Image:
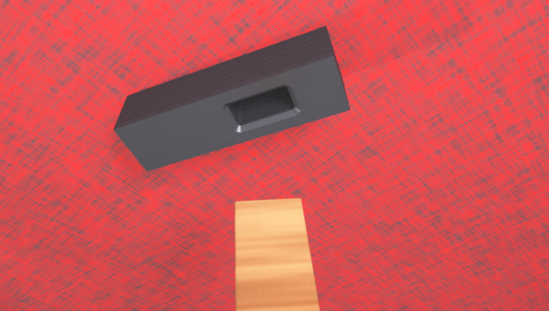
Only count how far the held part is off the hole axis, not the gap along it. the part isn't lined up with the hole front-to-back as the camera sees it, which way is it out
back, away from the camera

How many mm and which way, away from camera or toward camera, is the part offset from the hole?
20.2 mm away from the camera.

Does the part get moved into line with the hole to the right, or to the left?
left

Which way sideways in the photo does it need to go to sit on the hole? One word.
left

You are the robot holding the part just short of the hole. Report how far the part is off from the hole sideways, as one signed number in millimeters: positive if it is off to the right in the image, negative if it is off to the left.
+2.6 mm

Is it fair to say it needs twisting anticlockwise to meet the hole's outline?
Yes

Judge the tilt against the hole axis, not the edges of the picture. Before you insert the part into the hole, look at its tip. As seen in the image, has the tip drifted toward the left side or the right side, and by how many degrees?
The left side, 3.3 degrees

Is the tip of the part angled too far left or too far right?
Too far left

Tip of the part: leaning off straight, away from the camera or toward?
Away

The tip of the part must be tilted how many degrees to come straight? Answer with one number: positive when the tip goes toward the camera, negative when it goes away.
+2.5°
